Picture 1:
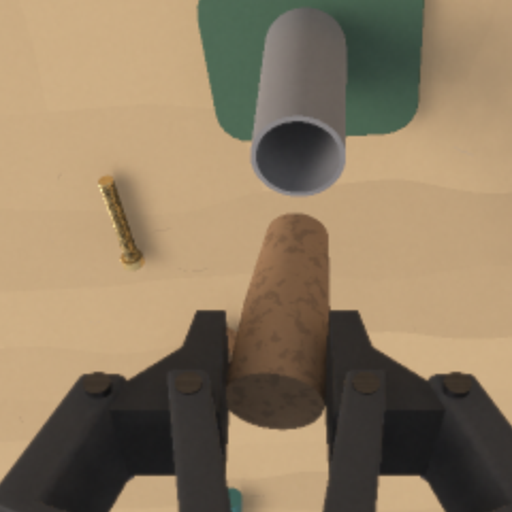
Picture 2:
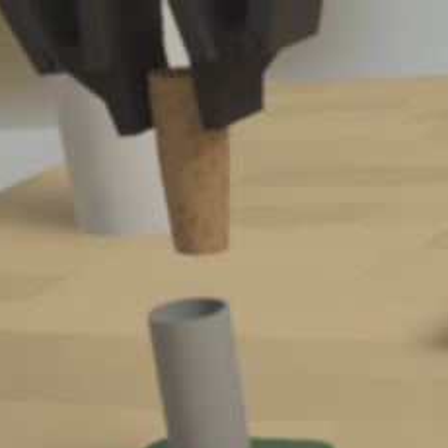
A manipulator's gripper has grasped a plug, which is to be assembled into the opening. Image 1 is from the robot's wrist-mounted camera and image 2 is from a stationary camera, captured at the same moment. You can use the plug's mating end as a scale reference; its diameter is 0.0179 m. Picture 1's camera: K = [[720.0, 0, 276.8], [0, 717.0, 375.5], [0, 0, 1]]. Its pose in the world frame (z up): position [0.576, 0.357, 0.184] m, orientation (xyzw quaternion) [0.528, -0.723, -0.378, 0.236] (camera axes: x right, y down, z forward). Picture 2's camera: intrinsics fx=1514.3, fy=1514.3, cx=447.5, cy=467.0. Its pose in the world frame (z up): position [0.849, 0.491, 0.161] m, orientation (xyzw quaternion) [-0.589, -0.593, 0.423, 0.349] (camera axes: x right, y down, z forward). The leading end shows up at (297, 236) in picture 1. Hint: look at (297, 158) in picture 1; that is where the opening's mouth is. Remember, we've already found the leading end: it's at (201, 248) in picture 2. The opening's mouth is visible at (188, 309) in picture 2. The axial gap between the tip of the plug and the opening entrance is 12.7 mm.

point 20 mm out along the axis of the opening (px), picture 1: (293, 218)
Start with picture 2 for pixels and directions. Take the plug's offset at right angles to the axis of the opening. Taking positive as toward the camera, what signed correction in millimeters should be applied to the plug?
+9.8 mm
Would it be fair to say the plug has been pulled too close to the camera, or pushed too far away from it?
pushed
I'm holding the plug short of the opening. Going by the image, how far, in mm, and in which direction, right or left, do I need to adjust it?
5.9 mm, left
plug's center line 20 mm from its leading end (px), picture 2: (195, 171)
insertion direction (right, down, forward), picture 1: [0.06, -0.80, 0.60]
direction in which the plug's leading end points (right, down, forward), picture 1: [0.12, -0.81, 0.58]
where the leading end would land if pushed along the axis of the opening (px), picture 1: (299, 199)
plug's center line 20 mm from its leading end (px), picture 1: (287, 304)
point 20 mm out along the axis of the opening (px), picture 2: (175, 233)
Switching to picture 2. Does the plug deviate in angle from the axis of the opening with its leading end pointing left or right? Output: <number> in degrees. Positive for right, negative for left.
-4
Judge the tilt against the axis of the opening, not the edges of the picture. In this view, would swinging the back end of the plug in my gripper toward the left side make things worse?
No
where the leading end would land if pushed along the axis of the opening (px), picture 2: (209, 295)
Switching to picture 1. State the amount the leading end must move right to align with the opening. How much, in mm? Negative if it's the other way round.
-1.0
